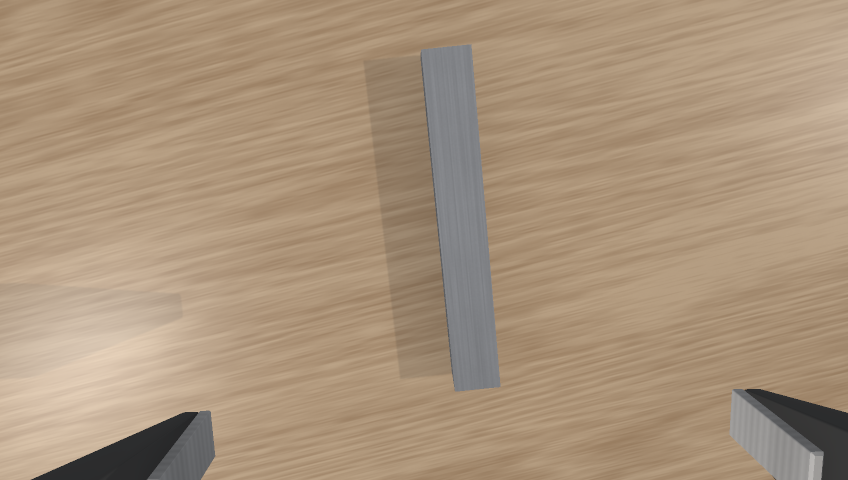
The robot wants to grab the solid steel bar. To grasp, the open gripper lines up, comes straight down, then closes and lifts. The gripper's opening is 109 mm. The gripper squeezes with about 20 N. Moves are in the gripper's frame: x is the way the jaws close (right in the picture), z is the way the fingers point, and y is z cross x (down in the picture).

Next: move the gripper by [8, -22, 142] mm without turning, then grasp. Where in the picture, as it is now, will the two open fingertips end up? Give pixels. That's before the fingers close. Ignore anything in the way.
[333, 226] and [581, 216]

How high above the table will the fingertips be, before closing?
28 mm

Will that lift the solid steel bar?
No.

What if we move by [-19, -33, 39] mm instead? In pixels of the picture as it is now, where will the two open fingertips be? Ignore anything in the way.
[177, 249] and [588, 233]

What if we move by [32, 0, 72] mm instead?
[382, 322] and [712, 309]

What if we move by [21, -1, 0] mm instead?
[311, 424] and [826, 402]
